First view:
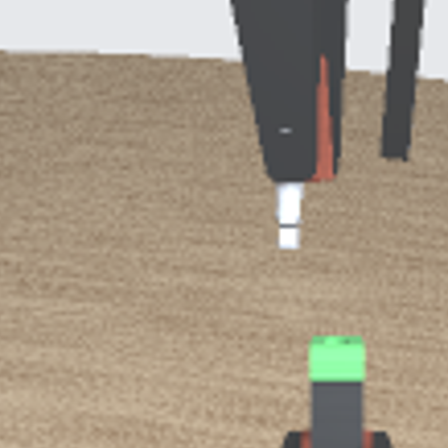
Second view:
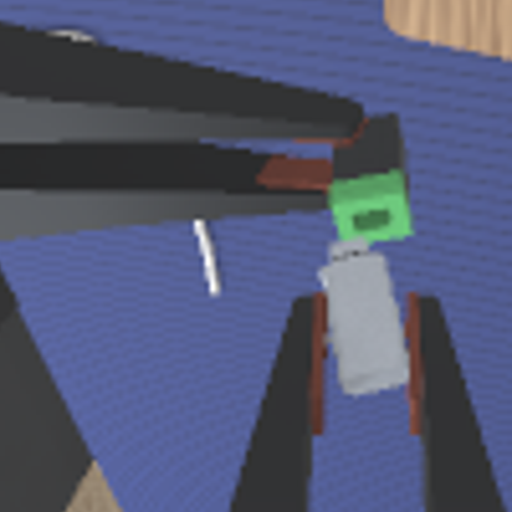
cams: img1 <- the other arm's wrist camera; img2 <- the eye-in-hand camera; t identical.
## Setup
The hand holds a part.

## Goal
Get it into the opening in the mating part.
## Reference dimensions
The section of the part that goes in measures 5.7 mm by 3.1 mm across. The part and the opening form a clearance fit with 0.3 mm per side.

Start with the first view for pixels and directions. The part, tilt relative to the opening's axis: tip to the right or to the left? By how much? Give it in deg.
Left, 1°

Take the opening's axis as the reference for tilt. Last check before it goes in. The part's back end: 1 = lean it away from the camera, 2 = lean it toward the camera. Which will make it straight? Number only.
2

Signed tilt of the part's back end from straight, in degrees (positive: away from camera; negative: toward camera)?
+7°

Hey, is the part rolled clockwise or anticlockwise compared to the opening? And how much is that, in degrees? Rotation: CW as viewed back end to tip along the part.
Unclear from this view: somewhere between 32° clockwise and 3° anticlockwise. I'd look again from closer, or from another side.

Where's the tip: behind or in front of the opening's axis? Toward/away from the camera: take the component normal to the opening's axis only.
In front

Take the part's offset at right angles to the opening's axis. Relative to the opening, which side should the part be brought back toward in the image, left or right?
Right

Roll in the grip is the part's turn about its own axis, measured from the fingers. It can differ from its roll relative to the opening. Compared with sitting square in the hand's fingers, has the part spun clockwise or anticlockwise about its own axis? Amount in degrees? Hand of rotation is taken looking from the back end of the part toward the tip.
Unclear from this view: somewhere between 7° clockwise and 28° anticlockwise. A closer look or another angle would help.
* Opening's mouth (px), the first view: (337, 340)
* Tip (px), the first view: (288, 248)
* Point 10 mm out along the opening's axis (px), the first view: (337, 283)
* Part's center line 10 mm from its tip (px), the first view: (289, 190)
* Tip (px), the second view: (349, 247)
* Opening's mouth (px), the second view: (372, 220)
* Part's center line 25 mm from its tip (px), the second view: (373, 363)
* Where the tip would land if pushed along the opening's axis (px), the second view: (348, 182)
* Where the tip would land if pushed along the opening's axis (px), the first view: (289, 342)

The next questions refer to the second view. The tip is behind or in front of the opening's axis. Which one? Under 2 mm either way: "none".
In front
